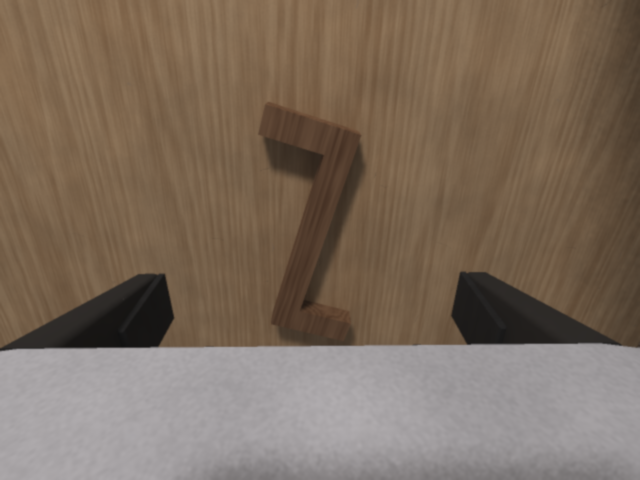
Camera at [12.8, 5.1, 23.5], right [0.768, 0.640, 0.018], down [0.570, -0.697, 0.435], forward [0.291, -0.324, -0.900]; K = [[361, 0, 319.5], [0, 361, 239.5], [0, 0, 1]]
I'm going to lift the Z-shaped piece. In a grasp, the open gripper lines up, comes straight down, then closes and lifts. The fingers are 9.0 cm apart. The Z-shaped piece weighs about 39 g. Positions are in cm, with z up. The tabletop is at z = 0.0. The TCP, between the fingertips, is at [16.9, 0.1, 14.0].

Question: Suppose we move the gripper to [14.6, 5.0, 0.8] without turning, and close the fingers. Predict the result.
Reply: A finger catches its edge, and pushes it aside.

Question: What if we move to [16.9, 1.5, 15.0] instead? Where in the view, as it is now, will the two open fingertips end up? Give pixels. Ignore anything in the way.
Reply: [183, 283] and [505, 281]

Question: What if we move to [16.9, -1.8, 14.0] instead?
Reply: [140, 333] and [411, 331]

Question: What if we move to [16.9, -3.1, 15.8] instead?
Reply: [95, 398] and [396, 395]

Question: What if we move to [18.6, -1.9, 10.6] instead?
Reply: [209, 301] and [418, 300]
